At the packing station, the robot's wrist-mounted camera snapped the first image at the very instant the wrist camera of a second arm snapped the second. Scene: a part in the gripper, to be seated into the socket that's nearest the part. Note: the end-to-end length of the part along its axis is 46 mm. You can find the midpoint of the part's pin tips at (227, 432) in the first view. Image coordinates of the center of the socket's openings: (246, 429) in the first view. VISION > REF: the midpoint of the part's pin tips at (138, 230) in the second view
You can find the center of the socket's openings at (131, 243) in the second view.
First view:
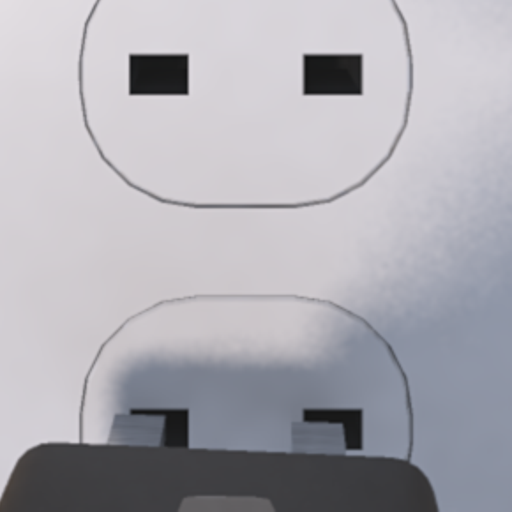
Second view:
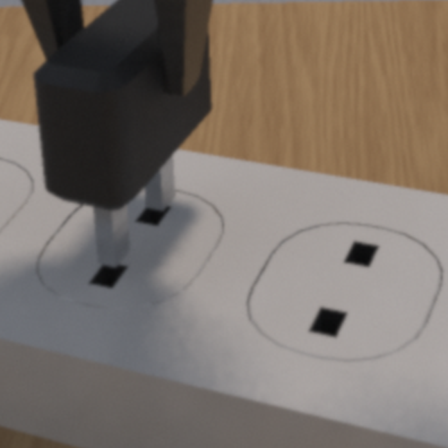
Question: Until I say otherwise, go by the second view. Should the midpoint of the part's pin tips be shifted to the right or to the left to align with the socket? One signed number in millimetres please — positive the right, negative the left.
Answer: -1.6
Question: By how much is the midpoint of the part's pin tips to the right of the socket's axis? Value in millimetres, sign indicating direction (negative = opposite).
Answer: 1.6
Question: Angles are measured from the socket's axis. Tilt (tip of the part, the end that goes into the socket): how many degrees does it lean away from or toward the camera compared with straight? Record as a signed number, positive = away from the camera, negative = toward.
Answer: -2°
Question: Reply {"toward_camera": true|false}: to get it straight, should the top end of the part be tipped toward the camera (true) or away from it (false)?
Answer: {"toward_camera": true}
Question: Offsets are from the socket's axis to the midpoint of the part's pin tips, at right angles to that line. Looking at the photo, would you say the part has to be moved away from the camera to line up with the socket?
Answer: No
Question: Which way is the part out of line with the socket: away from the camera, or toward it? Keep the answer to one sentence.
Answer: It is out of line away from the camera.
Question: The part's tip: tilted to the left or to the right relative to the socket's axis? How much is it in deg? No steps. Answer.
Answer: left, 1°
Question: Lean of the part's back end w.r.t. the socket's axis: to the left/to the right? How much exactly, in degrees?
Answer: right, 1°
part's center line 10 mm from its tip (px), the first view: (224, 480)
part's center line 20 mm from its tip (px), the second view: (132, 144)
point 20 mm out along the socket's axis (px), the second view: (123, 160)
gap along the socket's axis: 1.9 mm
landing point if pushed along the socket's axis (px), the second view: (139, 237)
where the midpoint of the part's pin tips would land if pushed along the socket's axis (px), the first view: (227, 424)
